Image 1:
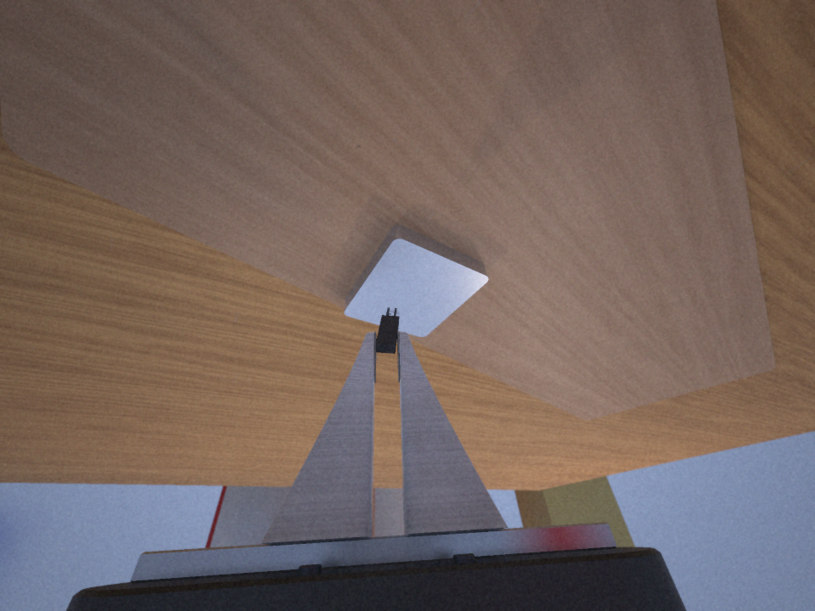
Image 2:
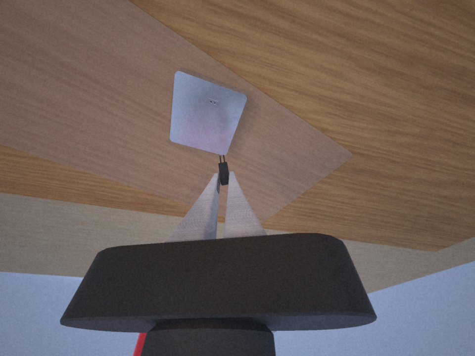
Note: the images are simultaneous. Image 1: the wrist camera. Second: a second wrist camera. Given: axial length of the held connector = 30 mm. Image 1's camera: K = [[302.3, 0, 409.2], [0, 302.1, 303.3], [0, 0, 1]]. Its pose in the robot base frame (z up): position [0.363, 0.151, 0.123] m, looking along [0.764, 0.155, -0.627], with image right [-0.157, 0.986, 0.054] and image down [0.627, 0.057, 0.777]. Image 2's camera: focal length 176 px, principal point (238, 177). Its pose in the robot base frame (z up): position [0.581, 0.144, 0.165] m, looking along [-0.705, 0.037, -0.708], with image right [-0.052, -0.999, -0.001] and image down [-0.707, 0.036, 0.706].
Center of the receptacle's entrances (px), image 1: (392, 315)
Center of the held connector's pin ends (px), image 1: (392, 308)
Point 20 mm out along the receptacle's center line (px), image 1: (393, 341)
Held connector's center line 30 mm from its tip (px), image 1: (385, 348)
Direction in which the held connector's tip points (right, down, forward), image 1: [0.04, -0.53, 0.85]
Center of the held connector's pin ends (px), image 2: (221, 155)
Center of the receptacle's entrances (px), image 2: (212, 102)
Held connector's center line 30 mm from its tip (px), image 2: (225, 183)
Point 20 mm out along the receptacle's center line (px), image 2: (210, 112)
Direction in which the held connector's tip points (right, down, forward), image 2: [-0.16, -0.88, 0.45]
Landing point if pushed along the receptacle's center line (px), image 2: (223, 140)
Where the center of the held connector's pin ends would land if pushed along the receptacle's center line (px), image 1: (391, 270)
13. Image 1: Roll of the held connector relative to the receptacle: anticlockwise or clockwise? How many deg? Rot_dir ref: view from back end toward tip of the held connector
Unclear from this view: somewhere between 13° anticlockwise and 58° anticlockwise. I'd look again from closer, or from another side.
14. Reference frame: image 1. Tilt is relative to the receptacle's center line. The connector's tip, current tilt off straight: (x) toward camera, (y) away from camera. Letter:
y
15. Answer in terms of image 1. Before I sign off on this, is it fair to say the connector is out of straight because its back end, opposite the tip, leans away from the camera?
No
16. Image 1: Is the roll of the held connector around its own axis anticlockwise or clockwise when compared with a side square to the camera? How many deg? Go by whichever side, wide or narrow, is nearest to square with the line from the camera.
Unclear from this view: somewhere between 4° clockwise and 46° anticlockwise. I'd look again from closer, or from another side.
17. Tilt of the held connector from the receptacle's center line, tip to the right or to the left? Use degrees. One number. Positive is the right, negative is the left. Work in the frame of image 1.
6
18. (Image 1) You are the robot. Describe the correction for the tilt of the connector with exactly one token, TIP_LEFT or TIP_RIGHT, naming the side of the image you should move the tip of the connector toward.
TIP_LEFT
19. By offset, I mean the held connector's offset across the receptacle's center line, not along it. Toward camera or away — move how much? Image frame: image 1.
40.2 mm away from the camera.
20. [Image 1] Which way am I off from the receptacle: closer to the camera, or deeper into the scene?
Closer to the camera.
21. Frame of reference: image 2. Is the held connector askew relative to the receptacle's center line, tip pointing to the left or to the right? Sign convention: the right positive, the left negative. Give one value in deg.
-13
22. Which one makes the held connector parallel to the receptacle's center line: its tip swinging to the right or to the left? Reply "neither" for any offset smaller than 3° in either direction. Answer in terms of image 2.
Right
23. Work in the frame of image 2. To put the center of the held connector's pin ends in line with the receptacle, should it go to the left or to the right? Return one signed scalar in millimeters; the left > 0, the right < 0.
16.0
